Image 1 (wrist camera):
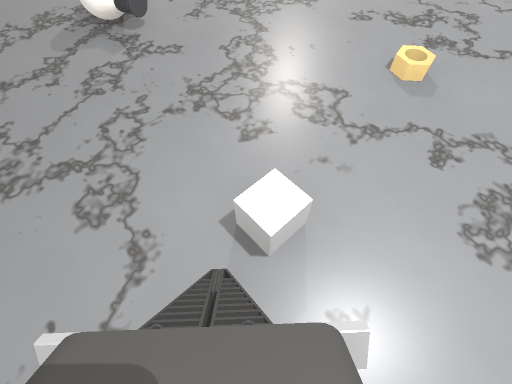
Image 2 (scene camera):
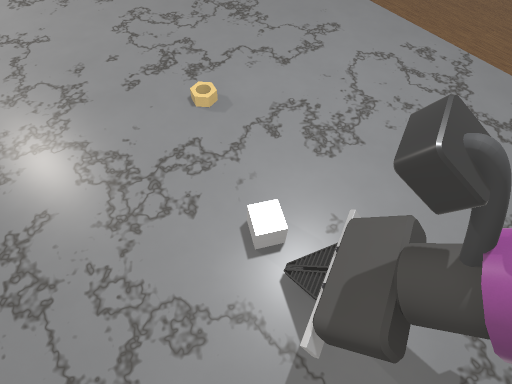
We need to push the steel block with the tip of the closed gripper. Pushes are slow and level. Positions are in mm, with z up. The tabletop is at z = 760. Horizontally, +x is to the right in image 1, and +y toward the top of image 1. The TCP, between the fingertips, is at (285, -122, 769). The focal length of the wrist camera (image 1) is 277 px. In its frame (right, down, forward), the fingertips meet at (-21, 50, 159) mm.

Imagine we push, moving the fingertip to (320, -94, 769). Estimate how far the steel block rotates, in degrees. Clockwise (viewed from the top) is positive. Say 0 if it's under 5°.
-32
